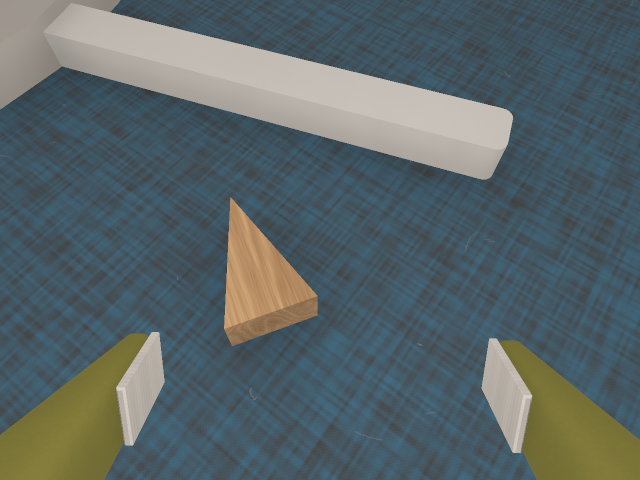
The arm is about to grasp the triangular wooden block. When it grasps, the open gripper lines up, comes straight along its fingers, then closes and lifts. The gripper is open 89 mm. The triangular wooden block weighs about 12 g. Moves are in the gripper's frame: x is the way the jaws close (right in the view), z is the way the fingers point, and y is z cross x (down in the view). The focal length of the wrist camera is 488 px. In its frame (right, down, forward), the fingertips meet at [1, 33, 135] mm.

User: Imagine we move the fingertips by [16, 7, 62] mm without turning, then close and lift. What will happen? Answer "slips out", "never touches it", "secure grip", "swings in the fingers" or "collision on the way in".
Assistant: collision on the way in
